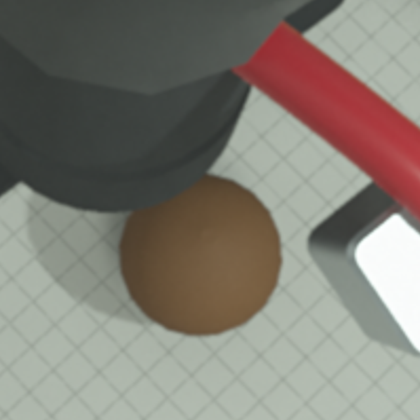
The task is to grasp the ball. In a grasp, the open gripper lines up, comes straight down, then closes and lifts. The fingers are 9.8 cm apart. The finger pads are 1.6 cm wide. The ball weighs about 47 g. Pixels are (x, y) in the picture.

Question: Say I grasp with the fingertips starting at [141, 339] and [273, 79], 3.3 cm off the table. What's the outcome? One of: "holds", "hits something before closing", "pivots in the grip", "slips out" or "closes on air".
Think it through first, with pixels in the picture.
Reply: Way in: clear.
The fingers overlap it by 2.0 cm from their tips.
Width at the pads: 5.0 cm
Once gripped, the pads press on it about 10° from head-on.
Weight: about 47 g
Center of mass: [200, 255], 0.5 cm horizontally from the middle of where it's gripped
The pads can hold that.
Answer: holds
